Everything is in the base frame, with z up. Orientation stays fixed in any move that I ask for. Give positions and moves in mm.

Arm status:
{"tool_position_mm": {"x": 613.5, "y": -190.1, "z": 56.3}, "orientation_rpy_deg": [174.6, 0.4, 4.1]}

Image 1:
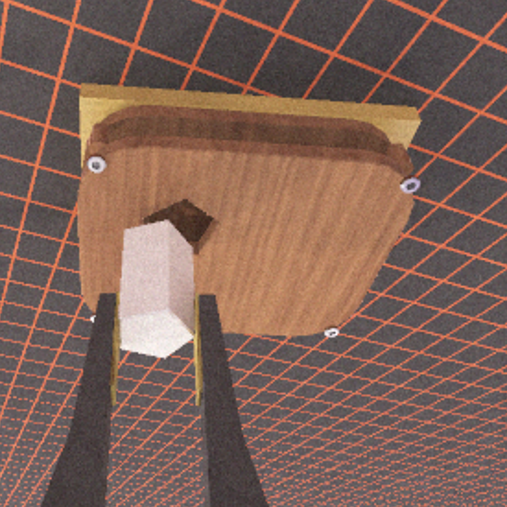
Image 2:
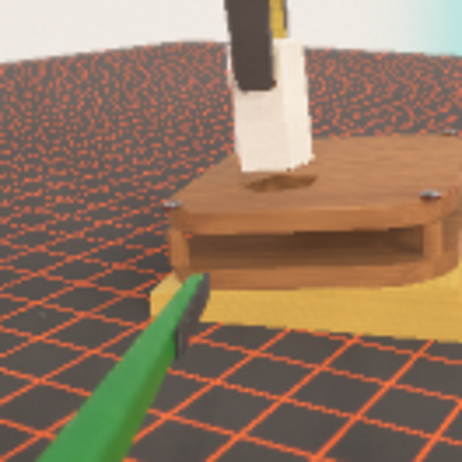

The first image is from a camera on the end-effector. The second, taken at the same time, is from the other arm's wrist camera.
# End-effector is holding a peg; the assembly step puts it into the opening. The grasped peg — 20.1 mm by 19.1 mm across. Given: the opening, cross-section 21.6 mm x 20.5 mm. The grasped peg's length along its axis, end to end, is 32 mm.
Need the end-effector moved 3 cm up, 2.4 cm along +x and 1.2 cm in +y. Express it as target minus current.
{"x": 24.0, "y": 12.0, "z": 30.0}
